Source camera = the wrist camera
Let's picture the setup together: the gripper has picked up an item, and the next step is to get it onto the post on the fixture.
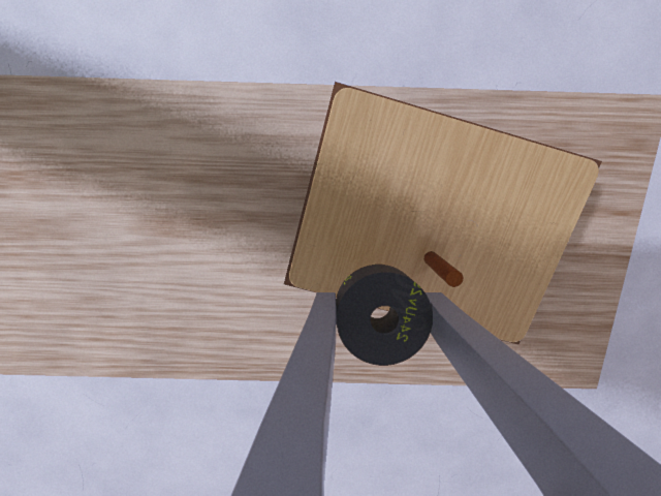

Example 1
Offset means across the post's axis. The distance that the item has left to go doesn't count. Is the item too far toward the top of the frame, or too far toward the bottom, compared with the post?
Too far toward the bottom

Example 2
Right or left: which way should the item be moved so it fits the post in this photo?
right

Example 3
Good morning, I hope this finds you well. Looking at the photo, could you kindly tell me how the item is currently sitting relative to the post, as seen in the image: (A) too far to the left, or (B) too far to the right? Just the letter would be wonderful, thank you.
A

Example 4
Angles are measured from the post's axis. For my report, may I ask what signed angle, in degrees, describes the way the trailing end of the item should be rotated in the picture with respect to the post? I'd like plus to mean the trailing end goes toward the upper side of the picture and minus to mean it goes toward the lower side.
-6°
